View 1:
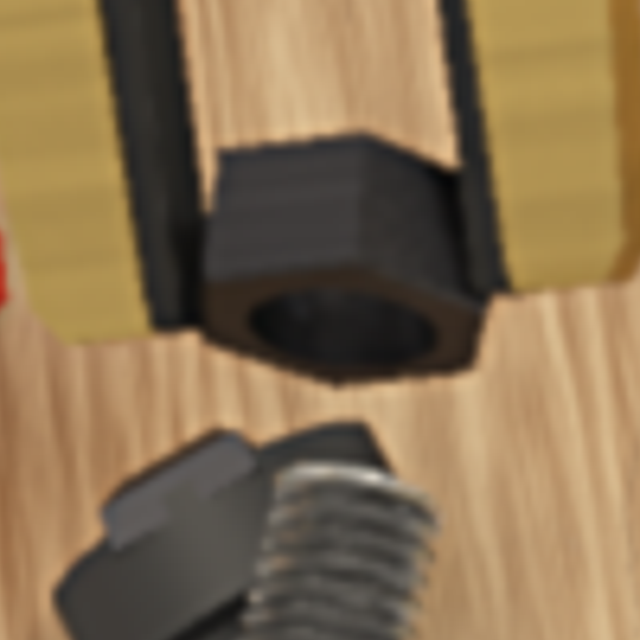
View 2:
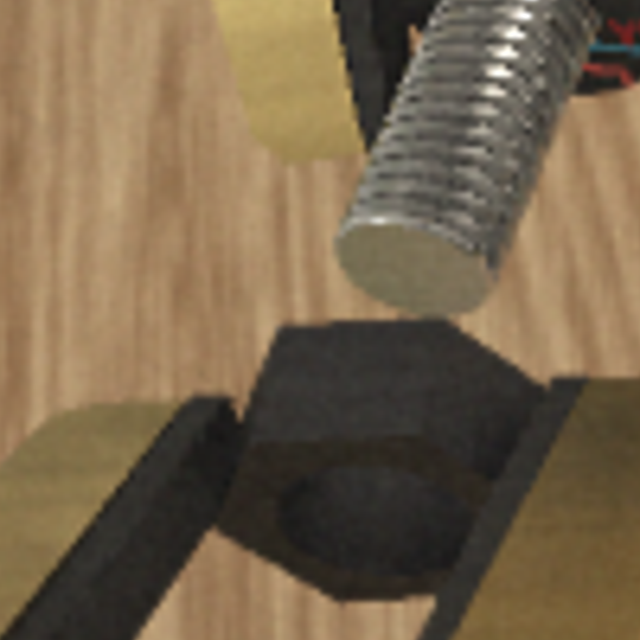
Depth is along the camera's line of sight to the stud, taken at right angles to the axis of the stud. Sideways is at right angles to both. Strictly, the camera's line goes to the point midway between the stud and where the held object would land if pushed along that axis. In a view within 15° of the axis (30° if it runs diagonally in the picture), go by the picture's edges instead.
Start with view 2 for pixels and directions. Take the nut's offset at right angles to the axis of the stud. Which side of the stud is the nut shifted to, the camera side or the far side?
The camera side, 1.7 mm.
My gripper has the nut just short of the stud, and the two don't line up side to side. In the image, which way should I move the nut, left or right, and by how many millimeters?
Left, 1.9 mm
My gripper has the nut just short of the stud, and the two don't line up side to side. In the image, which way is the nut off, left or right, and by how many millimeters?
Right, 1.9 mm
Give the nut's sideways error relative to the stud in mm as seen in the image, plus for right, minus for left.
+1.9 mm
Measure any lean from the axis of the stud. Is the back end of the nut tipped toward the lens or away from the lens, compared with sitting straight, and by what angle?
Toward the lens, 5°
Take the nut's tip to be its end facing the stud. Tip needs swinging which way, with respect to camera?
Toward the camera.
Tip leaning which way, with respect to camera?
Away from the camera.
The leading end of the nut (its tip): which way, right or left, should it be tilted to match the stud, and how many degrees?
Right, 8°
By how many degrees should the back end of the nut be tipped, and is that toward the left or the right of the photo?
8°, toward the left.
